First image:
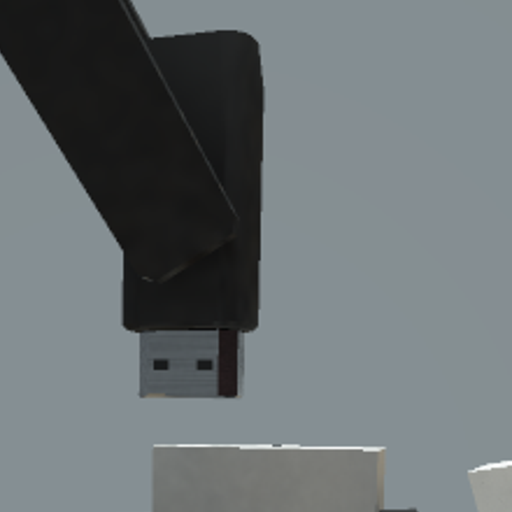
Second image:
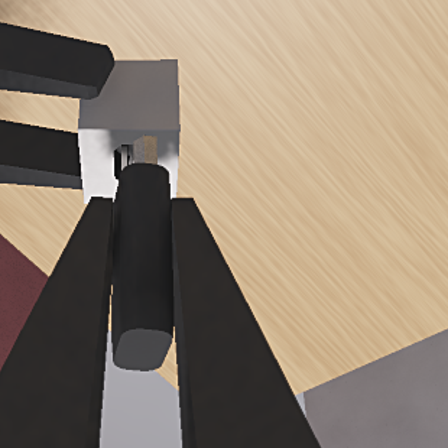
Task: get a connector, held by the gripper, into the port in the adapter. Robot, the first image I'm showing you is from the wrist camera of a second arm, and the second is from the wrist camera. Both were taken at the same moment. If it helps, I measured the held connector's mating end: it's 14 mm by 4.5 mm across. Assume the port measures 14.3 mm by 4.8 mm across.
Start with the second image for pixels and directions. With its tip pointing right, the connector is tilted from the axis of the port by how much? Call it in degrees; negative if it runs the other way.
-1
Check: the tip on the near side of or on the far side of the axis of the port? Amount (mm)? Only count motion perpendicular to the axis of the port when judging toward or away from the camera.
Near side, 11 mm
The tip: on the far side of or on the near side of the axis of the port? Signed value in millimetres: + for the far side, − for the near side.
-11
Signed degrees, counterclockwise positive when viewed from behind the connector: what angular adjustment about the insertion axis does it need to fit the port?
+10
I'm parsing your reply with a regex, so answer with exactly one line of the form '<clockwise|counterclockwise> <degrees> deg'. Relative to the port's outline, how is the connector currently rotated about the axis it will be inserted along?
clockwise 10 deg
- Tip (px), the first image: (188, 397)
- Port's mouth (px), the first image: (261, 445)
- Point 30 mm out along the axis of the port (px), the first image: (266, 211)
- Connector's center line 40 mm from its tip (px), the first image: (194, 95)
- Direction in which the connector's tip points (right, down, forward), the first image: [-0.02, 1.00, 0.05]
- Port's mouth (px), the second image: (124, 164)
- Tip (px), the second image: (140, 156)
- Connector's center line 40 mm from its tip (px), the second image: (141, 319)
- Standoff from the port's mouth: 6 mm
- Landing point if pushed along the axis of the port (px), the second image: (140, 134)
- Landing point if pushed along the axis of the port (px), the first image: (187, 444)
